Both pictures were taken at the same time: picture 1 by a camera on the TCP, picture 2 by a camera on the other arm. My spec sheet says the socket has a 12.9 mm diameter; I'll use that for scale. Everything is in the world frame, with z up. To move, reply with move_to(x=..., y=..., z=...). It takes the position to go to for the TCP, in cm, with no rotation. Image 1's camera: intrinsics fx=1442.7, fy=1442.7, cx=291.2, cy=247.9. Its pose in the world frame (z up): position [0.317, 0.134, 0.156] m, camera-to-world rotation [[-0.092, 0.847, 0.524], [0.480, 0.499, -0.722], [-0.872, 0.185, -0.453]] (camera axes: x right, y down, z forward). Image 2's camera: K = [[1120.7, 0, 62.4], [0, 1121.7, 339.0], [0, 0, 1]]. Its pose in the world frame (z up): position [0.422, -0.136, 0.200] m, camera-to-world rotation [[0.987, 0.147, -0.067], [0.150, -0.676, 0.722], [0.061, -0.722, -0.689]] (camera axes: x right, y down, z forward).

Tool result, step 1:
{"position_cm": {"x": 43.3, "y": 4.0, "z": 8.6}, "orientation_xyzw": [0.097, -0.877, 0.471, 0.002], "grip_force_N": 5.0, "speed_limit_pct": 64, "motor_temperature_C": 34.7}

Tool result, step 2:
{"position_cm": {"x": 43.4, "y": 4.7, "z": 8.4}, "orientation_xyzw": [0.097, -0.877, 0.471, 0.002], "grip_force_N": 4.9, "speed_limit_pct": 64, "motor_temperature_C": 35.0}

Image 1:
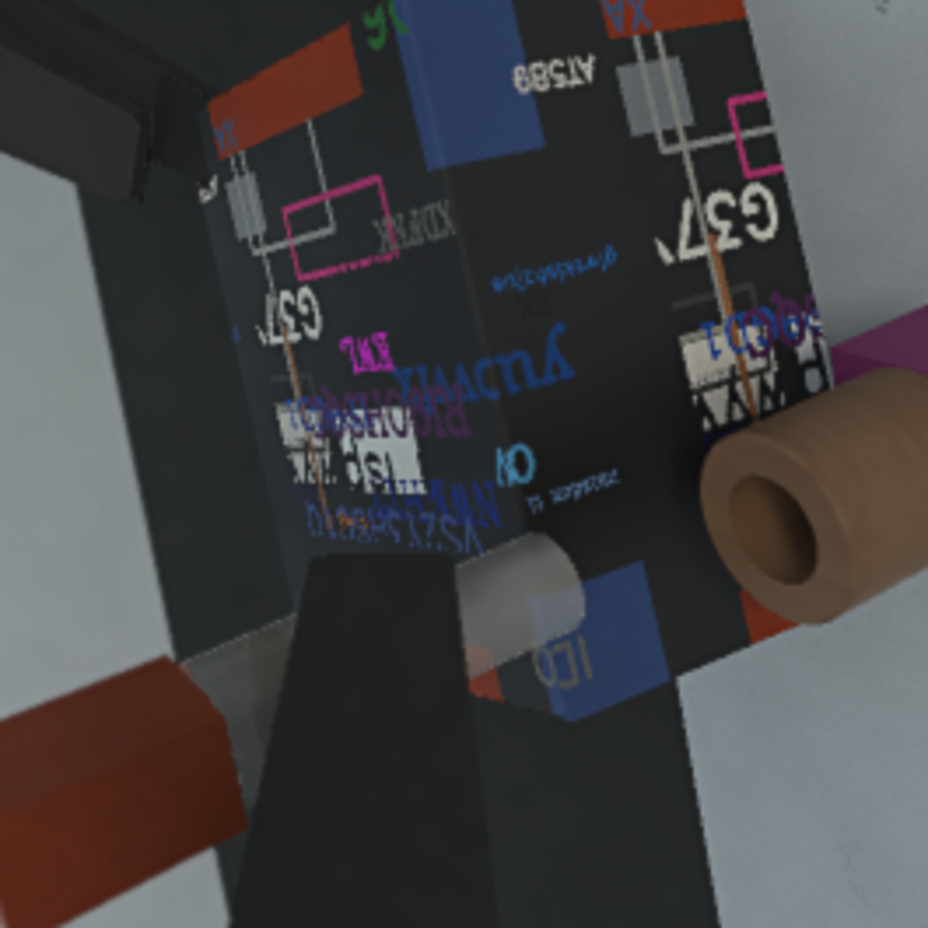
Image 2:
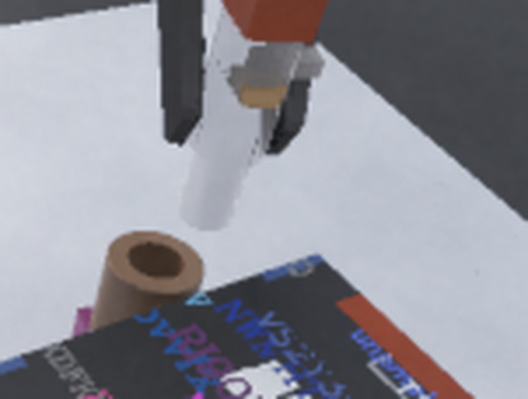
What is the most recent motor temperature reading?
35.0 C
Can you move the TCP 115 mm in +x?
move_to(x=54.9, y=4.7, z=8.4)
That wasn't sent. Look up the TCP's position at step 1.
{"x": 43.3, "y": 4.0, "z": 8.6}
